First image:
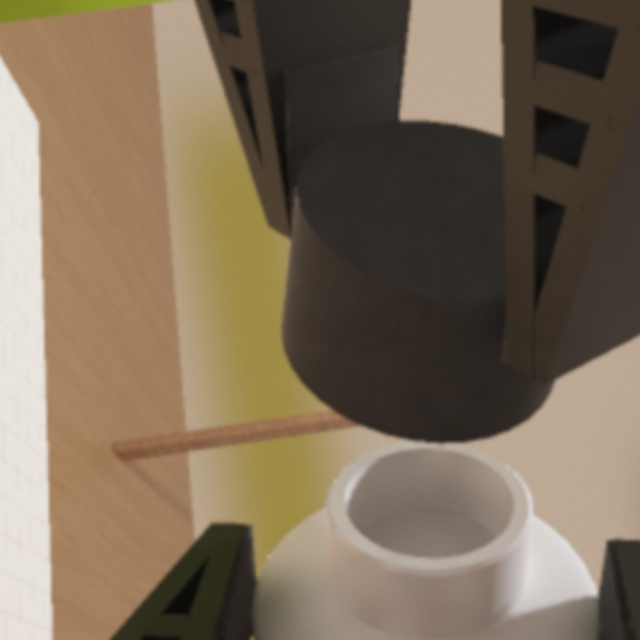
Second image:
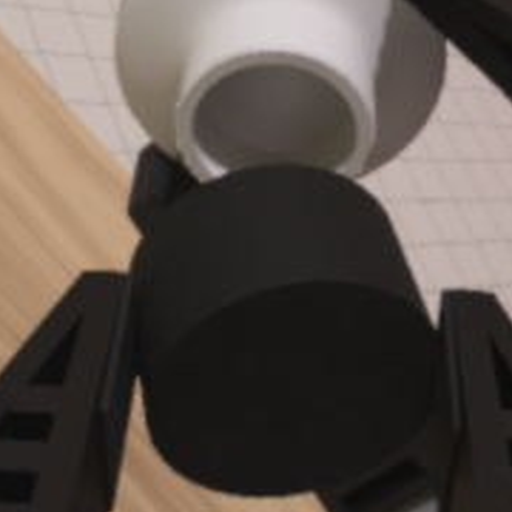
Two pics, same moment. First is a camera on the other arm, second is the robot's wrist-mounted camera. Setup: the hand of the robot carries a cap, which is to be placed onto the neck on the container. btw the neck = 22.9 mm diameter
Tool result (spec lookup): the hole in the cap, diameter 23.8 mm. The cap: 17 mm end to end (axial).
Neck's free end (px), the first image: [429, 499]
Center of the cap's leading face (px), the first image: [420, 342]
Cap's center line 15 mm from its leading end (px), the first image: [449, 218]
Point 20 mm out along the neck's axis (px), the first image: [434, 345]
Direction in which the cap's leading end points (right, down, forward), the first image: [-0.15, 0.72, 0.67]
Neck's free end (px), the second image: [274, 133]
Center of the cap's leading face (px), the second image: [264, 271]
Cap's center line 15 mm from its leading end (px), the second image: [294, 382]
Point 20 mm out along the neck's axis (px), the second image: [265, 249]
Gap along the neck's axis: 21.1 mm
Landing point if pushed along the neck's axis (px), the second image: [273, 147]
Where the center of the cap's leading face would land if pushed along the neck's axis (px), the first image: [415, 506]
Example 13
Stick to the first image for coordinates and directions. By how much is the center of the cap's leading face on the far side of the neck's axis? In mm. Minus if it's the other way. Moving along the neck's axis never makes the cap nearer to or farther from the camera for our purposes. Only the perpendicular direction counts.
-1.3
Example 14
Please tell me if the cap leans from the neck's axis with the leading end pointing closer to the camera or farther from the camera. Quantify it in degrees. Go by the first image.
Farther, 10 deg
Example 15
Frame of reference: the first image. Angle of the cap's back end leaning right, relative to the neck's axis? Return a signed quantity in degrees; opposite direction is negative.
+9
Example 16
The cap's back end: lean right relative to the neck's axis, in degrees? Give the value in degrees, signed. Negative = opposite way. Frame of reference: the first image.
+9
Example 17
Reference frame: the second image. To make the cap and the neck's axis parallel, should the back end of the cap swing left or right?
Left
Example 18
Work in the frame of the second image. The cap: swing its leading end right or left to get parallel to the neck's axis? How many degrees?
Right, 13 deg
